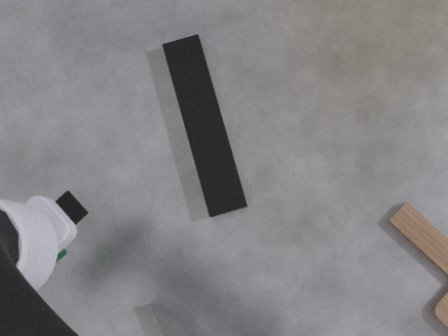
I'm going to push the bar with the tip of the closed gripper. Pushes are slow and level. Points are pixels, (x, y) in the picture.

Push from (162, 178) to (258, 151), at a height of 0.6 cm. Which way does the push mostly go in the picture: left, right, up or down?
right

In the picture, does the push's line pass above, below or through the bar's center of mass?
Below it

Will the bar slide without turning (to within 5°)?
No.
